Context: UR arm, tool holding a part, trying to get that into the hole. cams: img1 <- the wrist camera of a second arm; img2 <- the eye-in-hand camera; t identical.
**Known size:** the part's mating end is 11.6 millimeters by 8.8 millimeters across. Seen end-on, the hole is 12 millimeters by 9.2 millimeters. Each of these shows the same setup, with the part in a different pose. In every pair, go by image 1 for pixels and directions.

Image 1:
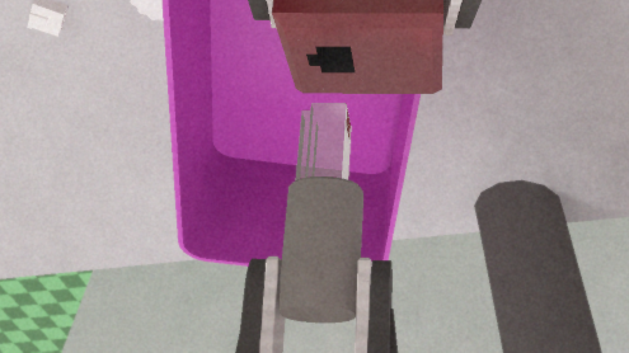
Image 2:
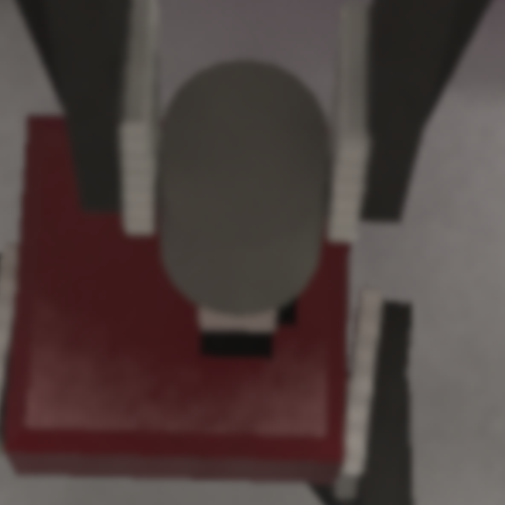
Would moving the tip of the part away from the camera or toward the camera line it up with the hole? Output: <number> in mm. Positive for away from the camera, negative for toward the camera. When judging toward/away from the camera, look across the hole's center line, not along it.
0
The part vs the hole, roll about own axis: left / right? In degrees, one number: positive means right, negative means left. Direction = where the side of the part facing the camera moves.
0.0
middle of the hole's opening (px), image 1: [335, 60]
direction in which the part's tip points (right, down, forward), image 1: [0.01, -0.85, 0.52]

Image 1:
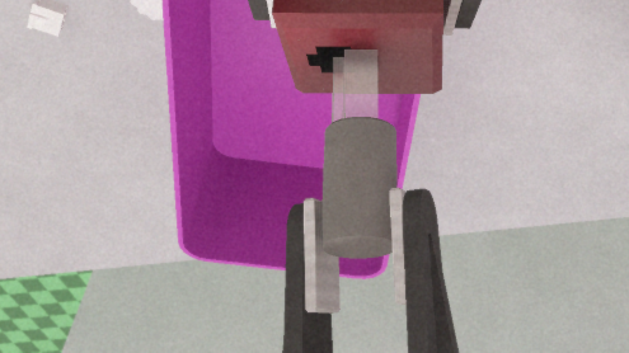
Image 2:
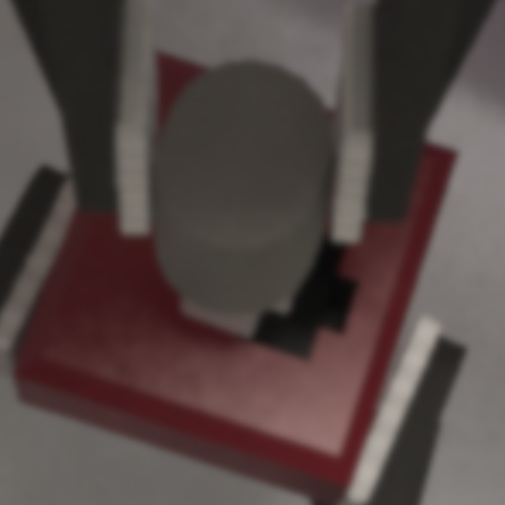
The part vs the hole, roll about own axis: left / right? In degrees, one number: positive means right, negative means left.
3.0
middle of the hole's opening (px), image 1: [335, 60]
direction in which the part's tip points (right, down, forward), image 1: [-0.02, -0.85, 0.52]
